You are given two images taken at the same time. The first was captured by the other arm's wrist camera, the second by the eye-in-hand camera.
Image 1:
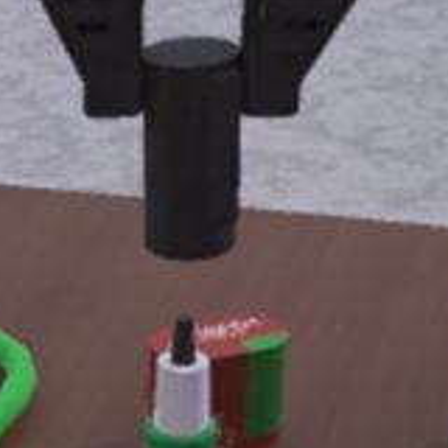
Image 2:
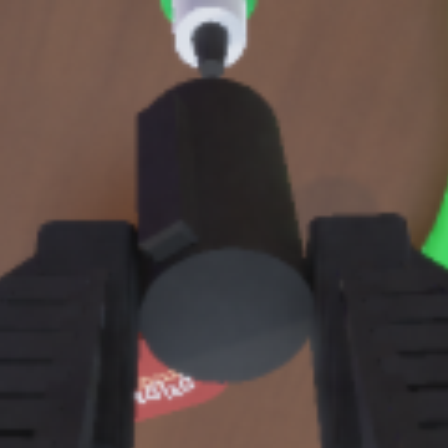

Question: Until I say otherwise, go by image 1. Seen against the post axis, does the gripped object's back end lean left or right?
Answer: left
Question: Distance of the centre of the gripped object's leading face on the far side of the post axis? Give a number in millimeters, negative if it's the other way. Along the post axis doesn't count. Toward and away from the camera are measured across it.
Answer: +1.5
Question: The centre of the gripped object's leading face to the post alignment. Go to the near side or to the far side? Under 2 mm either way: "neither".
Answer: neither
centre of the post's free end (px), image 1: (184, 317)
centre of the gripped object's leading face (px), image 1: (190, 243)
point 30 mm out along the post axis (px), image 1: (191, 122)
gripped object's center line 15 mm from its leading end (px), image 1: (190, 145)
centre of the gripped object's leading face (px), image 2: (208, 138)
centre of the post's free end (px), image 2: (211, 70)
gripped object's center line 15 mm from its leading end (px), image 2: (217, 224)
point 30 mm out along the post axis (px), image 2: (218, 237)
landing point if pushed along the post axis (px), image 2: (207, 82)
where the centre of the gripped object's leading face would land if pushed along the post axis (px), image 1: (187, 313)
